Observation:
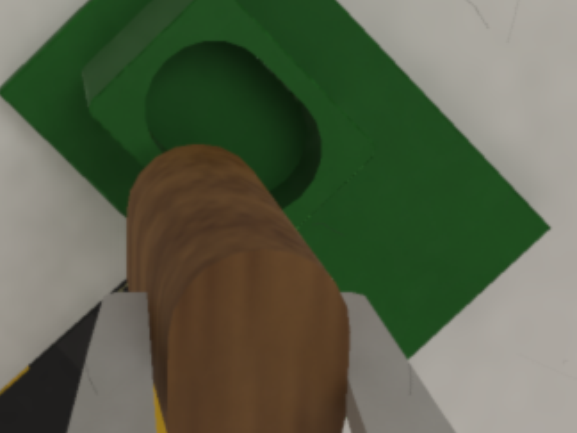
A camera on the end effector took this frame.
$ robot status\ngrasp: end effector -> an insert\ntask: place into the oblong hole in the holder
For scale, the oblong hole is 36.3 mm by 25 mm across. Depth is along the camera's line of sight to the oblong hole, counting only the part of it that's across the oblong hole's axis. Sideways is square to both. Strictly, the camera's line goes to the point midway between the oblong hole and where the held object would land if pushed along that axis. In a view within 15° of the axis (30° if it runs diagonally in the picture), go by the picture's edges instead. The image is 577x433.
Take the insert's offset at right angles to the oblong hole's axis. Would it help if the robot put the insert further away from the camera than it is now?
No
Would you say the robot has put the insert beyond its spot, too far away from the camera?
Yes
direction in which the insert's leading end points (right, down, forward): [-0.08, -0.20, 0.98]
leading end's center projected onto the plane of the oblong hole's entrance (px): x=187, y=222
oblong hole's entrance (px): x=233, y=129
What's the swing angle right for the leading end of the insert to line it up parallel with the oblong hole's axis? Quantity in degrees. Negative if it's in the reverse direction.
0.5
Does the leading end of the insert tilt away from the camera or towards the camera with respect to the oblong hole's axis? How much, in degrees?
towards, 2.7°
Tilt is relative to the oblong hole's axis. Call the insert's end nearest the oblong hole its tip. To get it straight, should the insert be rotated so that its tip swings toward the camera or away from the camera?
Away from the camera
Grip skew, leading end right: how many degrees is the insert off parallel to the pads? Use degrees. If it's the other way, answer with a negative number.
-4.6
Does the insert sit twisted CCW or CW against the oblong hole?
It sits twisted 44.6° CW.
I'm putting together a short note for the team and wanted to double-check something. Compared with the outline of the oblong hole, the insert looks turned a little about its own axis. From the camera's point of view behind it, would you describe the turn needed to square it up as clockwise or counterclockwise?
Counterclockwise
